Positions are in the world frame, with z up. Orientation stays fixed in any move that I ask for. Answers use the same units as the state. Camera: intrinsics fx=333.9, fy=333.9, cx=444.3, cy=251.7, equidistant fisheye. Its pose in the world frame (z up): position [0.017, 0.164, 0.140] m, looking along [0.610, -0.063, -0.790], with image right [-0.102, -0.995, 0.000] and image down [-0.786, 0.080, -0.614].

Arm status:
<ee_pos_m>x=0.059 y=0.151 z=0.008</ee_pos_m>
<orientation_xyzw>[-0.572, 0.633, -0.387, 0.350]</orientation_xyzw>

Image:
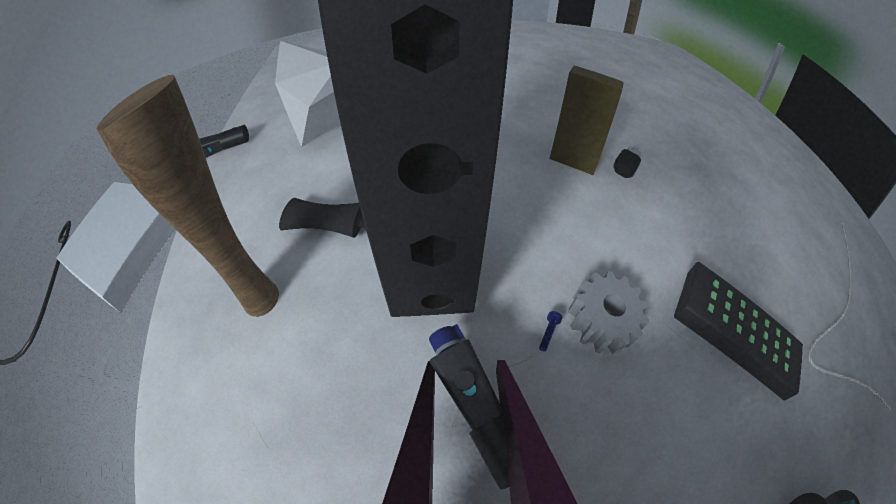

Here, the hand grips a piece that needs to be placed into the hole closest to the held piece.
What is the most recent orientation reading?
[-0.572, 0.633, -0.387, 0.350]
